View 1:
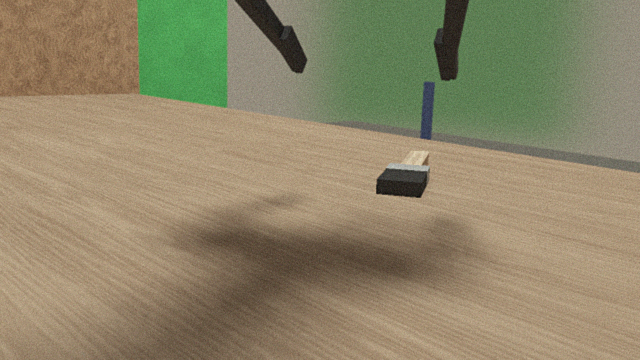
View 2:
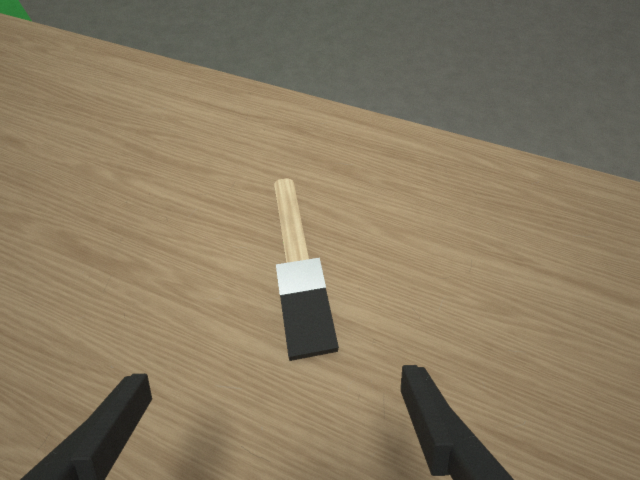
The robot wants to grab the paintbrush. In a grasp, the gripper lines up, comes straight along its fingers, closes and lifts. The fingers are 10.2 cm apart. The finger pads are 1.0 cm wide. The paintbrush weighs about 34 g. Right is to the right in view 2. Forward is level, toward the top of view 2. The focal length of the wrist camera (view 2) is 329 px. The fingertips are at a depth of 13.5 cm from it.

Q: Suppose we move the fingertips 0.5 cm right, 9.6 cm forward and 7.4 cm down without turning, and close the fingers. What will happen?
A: The fingers miss it, and close on air.
